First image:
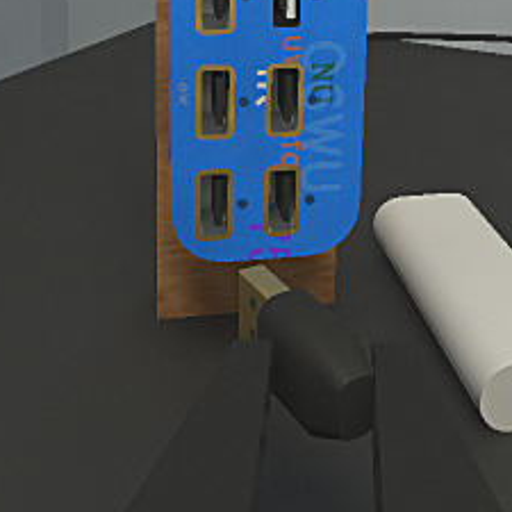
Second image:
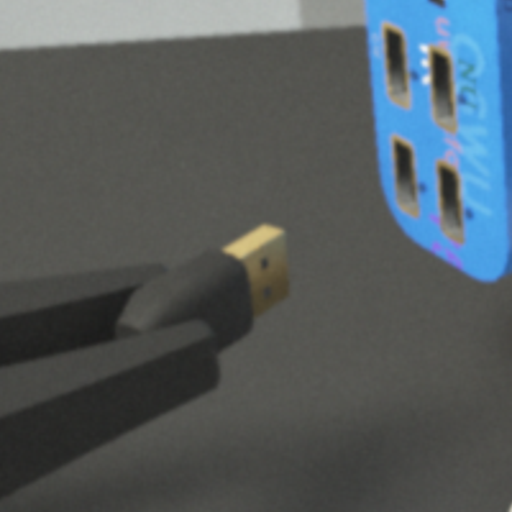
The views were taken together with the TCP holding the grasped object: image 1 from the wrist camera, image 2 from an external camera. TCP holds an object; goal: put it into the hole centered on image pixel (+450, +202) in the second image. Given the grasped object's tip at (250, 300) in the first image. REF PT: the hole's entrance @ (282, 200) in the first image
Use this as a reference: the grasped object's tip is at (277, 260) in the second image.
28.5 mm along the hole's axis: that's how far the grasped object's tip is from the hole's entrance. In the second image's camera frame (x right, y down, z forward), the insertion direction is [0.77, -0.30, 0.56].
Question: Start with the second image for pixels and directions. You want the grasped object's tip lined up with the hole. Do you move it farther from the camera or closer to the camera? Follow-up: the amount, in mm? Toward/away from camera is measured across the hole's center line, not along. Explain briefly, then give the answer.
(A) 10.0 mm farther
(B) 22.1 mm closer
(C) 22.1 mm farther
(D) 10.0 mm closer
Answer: The second image: tip at (277, 260), hole at (450, 202)
The first image: tip at (250, 300), hole at (282, 200)
Let g be the gap along the axis, d the offset away from the second image's camera, and s the offset downward in the second image
s ≈ -1.3 mm
In the second image it looks 29.7 mm out along the axis: 0.87 g + 0.5 d = 29.7
In the first image it looks -10.0 mm across the axis (right is positive): -0.97 d + 0.24 s = -10.0
Solving: g = 28.4 mm, d = 10.0 mm
=> D
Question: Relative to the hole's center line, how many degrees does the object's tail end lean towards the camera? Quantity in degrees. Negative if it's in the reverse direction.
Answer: 18
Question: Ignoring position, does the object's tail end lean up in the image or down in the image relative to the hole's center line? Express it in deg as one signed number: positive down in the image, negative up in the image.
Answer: 8
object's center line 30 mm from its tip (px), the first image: (343, 393)
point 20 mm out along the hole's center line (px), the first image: (297, 249)
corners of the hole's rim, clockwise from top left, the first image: (269, 171), (296, 169), (294, 230), (268, 231)
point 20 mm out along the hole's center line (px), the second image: (350, 240)
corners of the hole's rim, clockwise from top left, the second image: (438, 163), (457, 173), (461, 241), (443, 230)
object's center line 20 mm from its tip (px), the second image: (194, 312)
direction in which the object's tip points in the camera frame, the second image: [0.51, -0.36, 0.78]
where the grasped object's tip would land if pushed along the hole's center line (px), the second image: (420, 205)
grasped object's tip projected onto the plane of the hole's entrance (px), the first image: (234, 223)
